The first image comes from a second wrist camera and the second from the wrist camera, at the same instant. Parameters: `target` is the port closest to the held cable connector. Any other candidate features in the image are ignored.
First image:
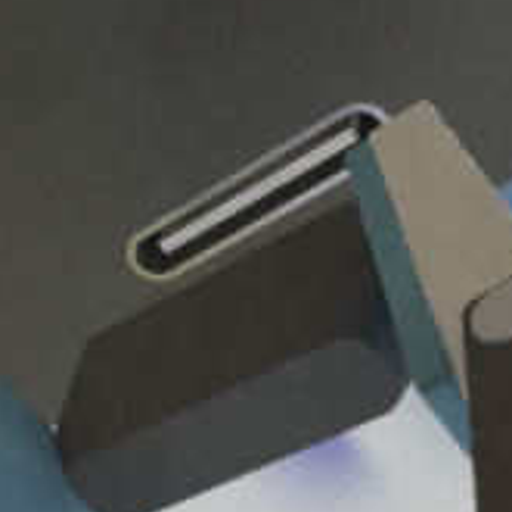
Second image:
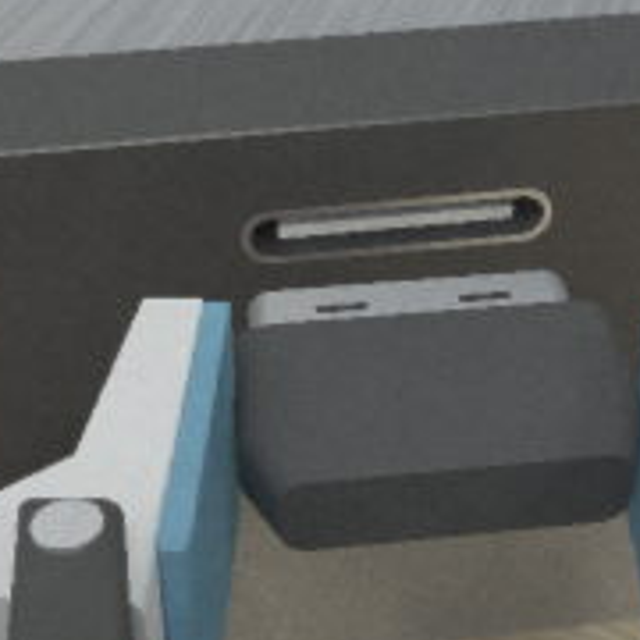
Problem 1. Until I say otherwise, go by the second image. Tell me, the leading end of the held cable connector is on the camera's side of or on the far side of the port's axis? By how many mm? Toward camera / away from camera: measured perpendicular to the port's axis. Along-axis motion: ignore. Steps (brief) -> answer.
The second image: leading end at (407, 298), port at (398, 226)
The first image: leading end at (253, 261), port at (253, 197)
Let g be the gap along the axis, d the offset away from the second image's camera, and s the offset to the right in the second image
s ≈ -0.9 mm
In the second image it looks 7.0 mm out along the axis: 0.61 g + 0.8 d = 7.0
In the first image it looks 6.0 mm out along the axis: 0.5 g - 0.5 d + 0.71 s = 6.0
Solving: g = 12.5 mm, d = -0.8 mm
Final answer: Camera's side, 0.8 mm
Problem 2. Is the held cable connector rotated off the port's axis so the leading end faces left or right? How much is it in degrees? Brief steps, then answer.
Leading end at (407, 298)
20 mm back along its center line: (444, 447)
If it were straight, that would be at (443, 446)
The difference has a component of 0.7 px right
At about 11.76 px/mm, that's 0.7 / 11.76 = 0.1 mm
Its rear end leans asin(0.1 / 20) = 0° that way
Final answer: 0°
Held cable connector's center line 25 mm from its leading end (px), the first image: (225, 428)
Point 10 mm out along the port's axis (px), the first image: (244, 248)
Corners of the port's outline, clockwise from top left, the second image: (251, 219), (542, 194), (539, 232), (254, 258)
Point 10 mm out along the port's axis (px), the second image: (413, 286)
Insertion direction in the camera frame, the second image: [-0.13, -0.58, 0.81]
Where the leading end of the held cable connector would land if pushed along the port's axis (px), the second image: (388, 223)
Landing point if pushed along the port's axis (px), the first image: (264, 196)
